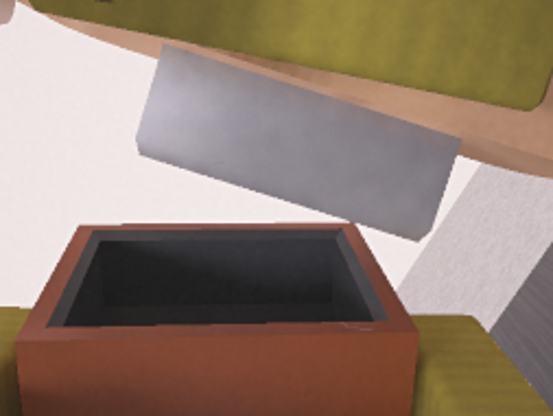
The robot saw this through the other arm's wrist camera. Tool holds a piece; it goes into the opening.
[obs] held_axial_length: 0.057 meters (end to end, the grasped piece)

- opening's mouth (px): [220, 269]
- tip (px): [276, 189]
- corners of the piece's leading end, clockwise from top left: [139, 155], [169, 149], [379, 215], [417, 242]
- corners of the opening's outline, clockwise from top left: [99, 233], [335, 231], [377, 315], [59, 321]
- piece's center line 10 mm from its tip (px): [306, 97]
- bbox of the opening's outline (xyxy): [59, 231, 377, 321]
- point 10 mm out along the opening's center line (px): [220, 180]
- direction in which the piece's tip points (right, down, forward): [-0.30, 0.95, 0.08]
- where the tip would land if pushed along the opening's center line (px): [274, 268]
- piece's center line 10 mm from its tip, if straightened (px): [279, 93]
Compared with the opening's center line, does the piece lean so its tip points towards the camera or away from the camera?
towards
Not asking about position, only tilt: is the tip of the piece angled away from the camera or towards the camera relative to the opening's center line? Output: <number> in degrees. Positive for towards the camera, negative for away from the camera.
13
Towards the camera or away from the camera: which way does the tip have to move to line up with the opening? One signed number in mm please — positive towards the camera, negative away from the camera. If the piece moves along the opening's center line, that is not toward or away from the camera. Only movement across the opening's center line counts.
0
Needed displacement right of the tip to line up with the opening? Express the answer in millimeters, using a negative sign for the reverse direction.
-6
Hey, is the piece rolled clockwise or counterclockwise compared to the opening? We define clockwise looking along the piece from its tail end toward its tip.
clockwise
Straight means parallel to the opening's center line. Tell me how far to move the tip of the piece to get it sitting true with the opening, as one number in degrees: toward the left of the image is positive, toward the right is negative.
-17°
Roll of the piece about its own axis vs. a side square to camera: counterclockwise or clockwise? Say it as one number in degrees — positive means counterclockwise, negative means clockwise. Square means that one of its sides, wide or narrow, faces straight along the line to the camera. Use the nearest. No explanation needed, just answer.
3
